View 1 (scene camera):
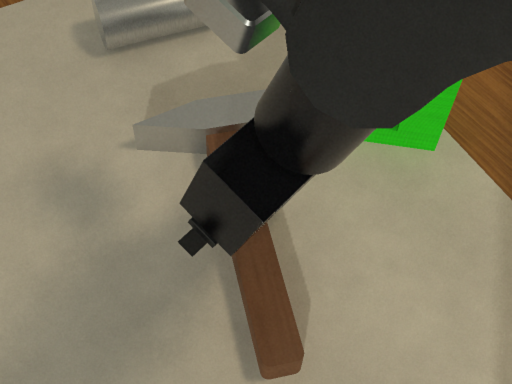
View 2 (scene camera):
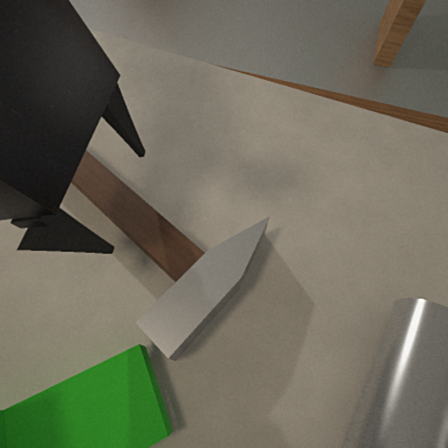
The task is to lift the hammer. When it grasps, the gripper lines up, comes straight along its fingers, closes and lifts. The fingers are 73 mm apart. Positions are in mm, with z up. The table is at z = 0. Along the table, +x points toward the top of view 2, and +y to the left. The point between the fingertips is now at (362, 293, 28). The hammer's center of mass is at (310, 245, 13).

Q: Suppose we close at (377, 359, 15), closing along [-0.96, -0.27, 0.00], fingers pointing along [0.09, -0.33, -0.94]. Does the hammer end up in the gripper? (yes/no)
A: no
